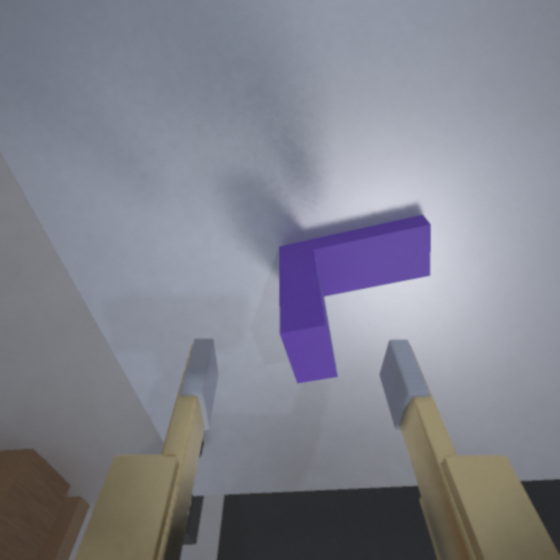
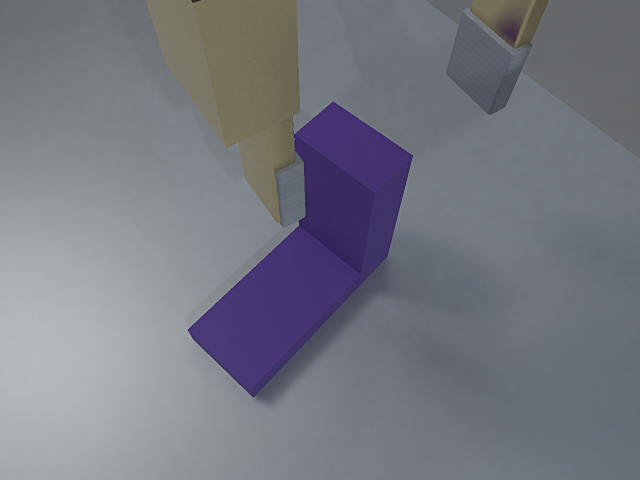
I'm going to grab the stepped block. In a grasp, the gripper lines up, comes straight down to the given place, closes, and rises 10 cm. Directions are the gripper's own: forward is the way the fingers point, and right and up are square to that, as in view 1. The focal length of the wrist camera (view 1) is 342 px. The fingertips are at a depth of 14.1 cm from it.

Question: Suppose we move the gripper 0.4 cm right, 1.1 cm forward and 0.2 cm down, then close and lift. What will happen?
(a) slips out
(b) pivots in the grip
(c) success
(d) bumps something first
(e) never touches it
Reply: c

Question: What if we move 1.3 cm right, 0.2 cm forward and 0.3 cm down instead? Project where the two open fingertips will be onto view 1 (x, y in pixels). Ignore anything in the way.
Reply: (248, 357) and (411, 358)

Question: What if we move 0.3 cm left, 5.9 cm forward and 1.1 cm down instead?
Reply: (228, 289) and (349, 290)

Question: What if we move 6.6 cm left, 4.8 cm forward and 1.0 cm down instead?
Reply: (108, 300) and (235, 300)

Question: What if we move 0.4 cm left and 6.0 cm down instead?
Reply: (219, 435) and (353, 435)

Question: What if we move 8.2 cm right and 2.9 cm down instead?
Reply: (398, 399) and (546, 399)

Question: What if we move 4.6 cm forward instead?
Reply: (229, 288) and (361, 289)

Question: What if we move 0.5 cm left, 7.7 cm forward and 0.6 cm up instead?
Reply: (226, 247) and (344, 248)

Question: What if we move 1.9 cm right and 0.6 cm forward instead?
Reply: (263, 347) and (424, 347)
